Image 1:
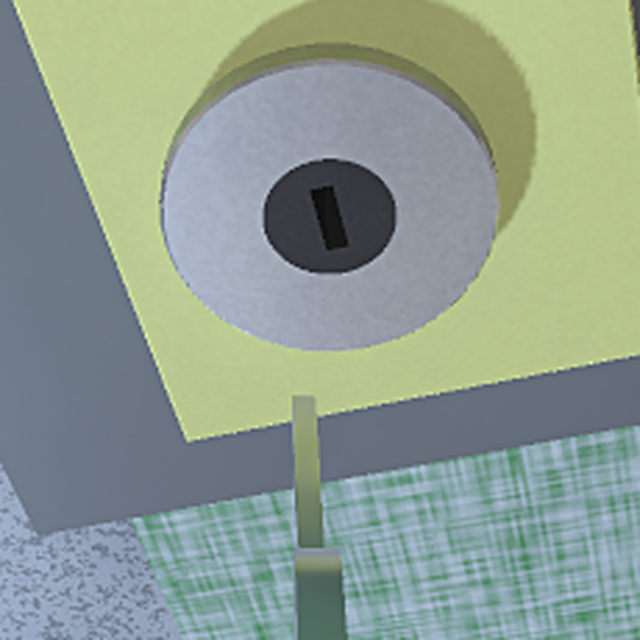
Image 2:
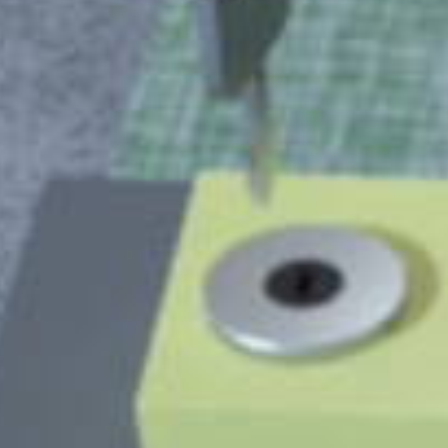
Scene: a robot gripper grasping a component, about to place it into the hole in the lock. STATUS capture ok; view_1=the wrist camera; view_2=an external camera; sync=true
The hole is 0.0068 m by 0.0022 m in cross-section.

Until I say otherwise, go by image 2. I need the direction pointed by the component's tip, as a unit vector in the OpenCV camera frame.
[-0.07, 0.72, 0.69]
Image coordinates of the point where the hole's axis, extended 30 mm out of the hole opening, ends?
(287, 126)
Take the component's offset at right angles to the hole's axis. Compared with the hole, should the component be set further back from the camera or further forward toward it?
Further back
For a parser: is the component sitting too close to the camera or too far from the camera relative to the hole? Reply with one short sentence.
It is too close to the camera.
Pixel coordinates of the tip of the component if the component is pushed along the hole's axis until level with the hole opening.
(274, 305)
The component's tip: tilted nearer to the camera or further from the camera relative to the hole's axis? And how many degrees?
2 degrees further
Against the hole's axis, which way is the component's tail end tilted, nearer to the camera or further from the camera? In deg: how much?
2 degrees nearer
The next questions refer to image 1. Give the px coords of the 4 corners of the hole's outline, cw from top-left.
(309, 189), (332, 184), (349, 245), (326, 250)
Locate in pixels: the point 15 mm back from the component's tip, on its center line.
(309, 531)
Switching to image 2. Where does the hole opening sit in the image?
(304, 283)
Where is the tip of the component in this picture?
(262, 202)
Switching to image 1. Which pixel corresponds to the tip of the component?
(302, 404)
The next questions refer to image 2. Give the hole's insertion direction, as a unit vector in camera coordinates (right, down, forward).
[-0.04, 0.74, 0.67]
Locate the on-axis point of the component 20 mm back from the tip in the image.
(253, 96)
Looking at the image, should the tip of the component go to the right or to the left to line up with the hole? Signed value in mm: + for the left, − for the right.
-5.0
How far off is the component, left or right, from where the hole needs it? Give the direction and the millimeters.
5.0 mm left
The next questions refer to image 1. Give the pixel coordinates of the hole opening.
(329, 218)
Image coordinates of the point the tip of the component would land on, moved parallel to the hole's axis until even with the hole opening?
(303, 274)
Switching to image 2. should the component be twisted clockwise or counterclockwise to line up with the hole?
counterclockwise
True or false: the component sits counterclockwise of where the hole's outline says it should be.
False.
